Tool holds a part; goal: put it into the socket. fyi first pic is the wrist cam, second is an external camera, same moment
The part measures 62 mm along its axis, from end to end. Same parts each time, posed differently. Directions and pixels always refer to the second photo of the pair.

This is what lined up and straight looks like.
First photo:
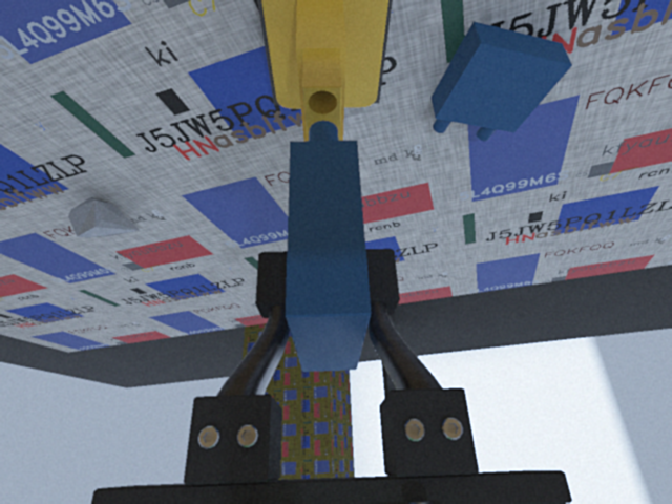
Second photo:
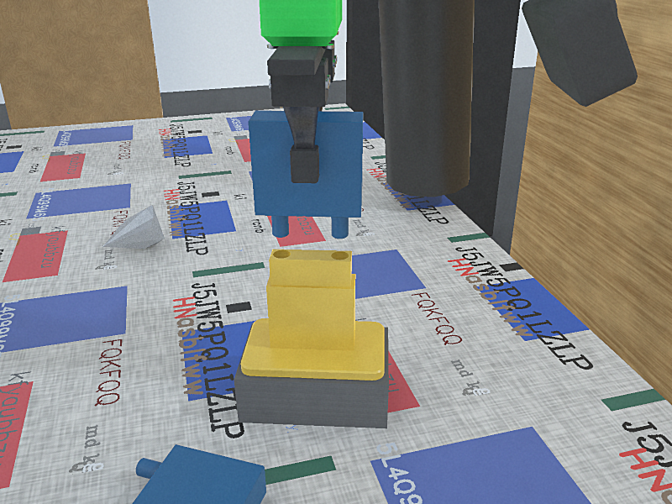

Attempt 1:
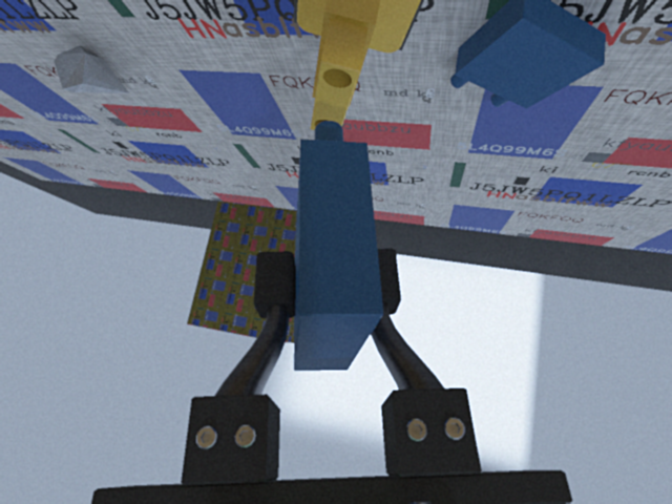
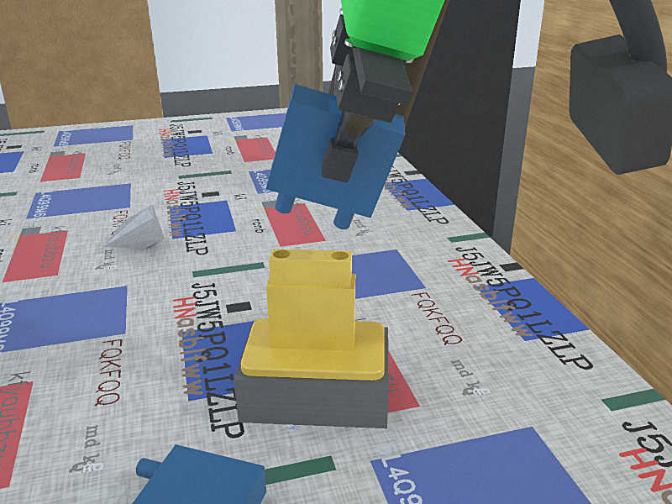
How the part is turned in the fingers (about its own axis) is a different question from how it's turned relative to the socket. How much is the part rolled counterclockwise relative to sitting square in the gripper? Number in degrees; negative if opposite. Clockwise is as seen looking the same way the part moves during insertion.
-6
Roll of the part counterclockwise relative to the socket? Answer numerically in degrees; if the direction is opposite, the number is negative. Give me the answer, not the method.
3
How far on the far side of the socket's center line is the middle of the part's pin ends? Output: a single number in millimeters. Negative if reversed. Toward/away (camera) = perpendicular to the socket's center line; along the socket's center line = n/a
-2
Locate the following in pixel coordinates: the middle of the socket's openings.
(310, 254)
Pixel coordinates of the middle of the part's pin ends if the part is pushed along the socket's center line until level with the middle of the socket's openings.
(313, 256)

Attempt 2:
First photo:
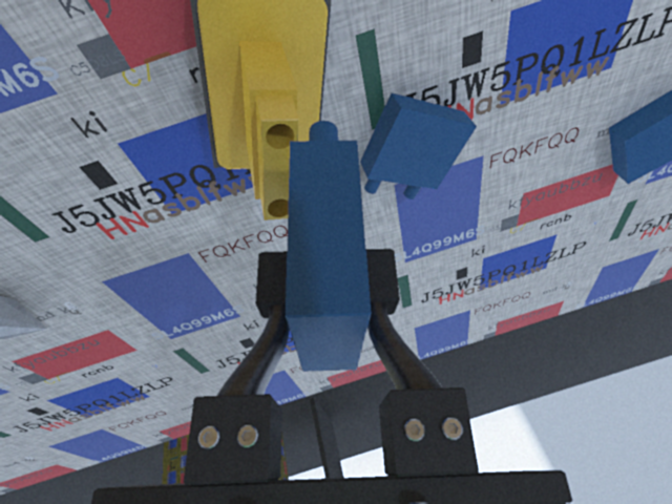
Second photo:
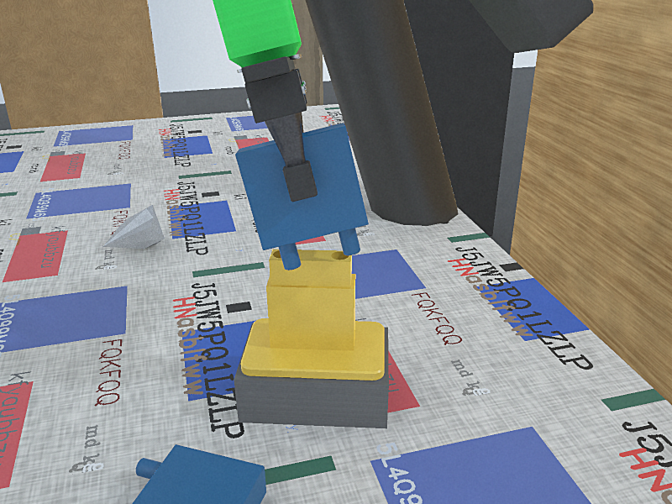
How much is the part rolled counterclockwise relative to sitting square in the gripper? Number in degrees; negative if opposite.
0
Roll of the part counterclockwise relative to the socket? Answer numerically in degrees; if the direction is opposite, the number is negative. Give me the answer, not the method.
7
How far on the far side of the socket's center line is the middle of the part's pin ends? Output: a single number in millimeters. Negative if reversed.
-15
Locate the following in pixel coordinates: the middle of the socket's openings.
(310, 254)
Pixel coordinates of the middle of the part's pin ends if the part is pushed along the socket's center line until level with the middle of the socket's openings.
(322, 268)

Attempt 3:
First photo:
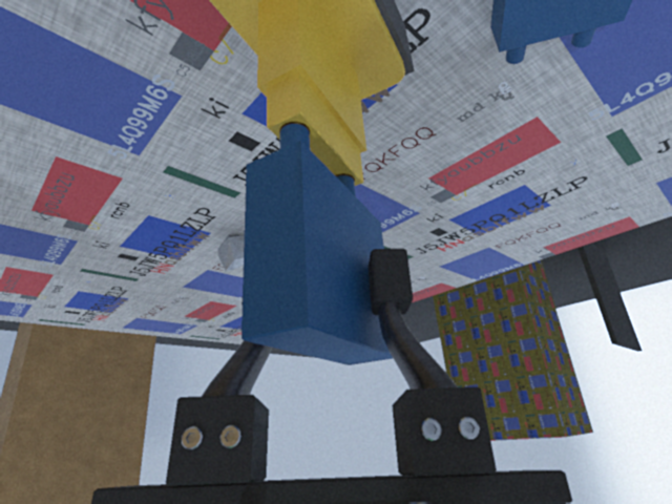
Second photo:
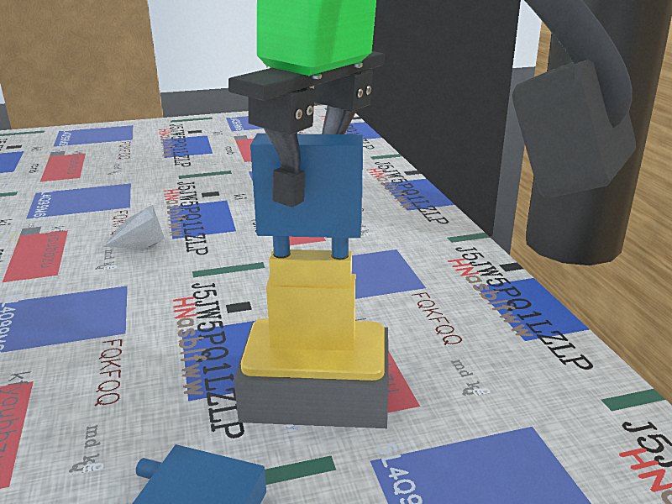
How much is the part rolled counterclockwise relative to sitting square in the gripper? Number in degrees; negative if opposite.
29
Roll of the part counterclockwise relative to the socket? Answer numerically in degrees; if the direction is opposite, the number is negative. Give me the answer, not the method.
0
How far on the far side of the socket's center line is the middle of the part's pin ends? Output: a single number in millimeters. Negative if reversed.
0
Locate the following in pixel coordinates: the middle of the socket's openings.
(310, 254)
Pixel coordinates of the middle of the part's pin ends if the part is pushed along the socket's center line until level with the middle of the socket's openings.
(310, 254)

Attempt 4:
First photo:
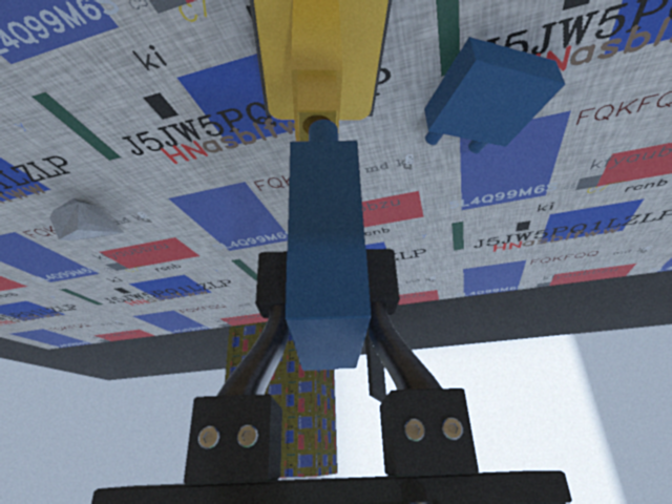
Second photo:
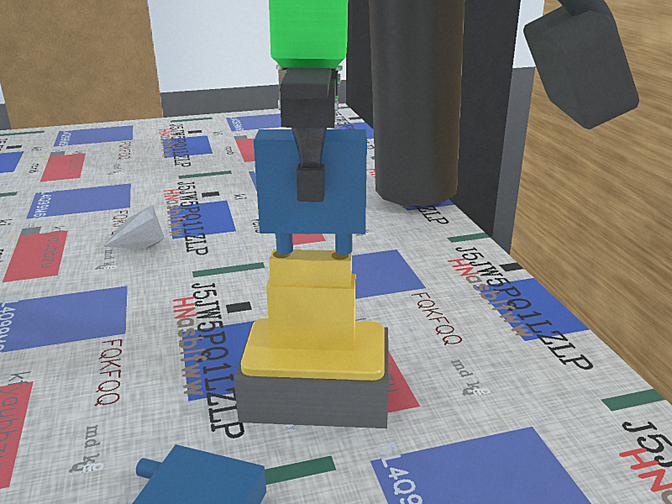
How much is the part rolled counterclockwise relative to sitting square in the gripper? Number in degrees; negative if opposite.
0
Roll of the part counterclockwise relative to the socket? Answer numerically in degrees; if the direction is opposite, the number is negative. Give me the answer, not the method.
2
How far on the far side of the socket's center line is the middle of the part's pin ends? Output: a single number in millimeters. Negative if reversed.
-2
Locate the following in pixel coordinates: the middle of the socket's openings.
(310, 254)
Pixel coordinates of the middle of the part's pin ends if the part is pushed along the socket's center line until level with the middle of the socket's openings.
(314, 257)

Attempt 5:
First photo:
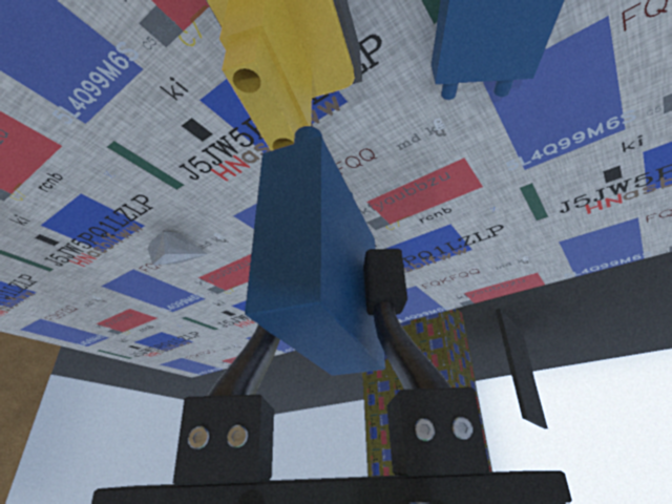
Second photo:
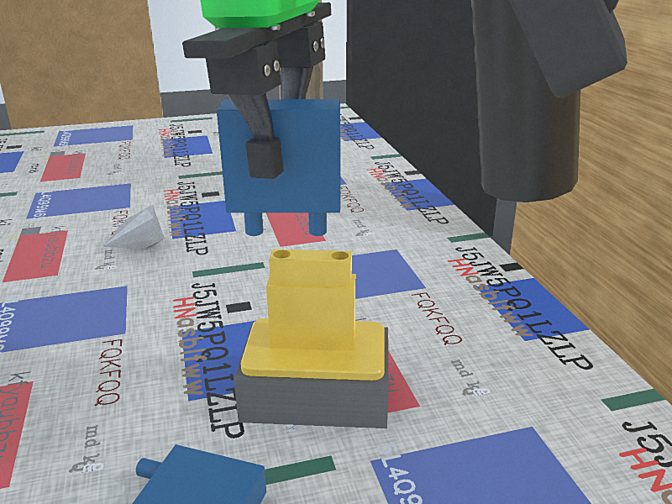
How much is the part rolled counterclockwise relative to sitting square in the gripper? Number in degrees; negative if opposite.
20
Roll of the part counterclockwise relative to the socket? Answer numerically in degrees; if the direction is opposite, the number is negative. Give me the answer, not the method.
3
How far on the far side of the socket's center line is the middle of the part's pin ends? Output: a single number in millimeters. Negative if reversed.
-18
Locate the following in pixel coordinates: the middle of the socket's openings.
(310, 254)
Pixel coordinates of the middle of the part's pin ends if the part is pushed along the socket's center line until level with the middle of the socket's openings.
(288, 272)
